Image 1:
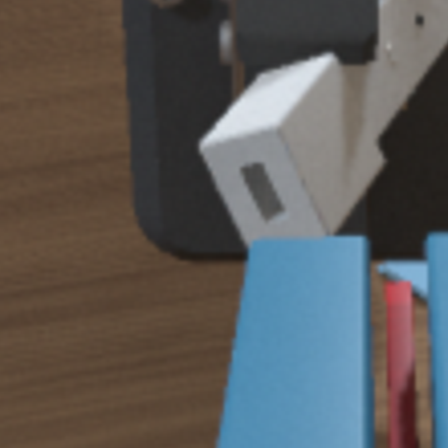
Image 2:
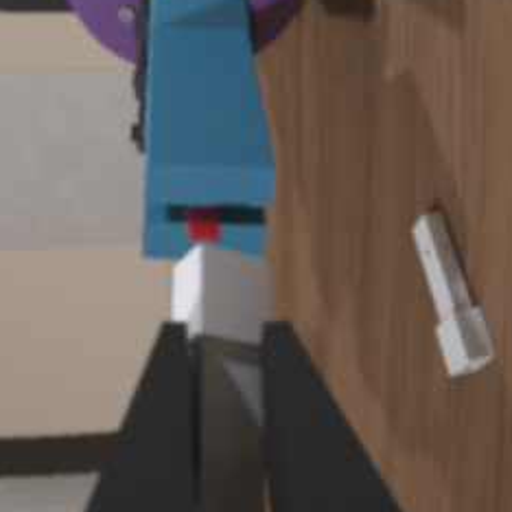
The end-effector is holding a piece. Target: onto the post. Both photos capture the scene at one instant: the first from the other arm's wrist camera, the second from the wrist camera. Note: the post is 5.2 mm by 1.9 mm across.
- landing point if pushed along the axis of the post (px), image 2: (214, 185)
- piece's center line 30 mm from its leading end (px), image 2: (223, 470)
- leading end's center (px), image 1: (263, 193)
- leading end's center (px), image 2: (221, 264)
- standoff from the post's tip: 19.3 mm
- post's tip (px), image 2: (204, 238)
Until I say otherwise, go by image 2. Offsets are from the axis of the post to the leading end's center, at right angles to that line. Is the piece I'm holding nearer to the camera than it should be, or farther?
It's nearer than it should be.
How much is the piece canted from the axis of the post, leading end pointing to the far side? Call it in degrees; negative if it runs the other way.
-20.1
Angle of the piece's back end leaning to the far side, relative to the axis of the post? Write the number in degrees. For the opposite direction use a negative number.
20.1
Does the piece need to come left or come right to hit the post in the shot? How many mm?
Left, 2.3 mm
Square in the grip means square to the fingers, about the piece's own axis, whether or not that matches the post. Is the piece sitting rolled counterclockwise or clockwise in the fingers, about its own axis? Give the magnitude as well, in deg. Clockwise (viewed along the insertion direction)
clockwise, 24.7°
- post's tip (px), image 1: (399, 308)
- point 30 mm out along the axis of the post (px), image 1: (393, 121)
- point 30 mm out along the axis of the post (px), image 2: (213, 372)
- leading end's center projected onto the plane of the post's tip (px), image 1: (253, 320)
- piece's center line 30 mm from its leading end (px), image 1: (384, 39)
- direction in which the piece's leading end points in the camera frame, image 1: [-0.36, 0.41, -0.84]
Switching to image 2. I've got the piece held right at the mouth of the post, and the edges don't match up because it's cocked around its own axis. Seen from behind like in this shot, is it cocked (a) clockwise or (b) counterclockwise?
a
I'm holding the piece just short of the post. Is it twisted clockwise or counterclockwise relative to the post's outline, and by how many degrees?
Clockwise, 23.2 degrees.
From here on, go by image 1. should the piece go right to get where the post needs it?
yes
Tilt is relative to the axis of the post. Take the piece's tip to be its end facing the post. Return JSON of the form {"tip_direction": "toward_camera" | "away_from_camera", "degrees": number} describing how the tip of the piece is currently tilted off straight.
{"tip_direction": "away_from_camera", "degrees": 2.1}
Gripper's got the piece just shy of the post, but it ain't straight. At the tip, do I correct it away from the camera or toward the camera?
Toward
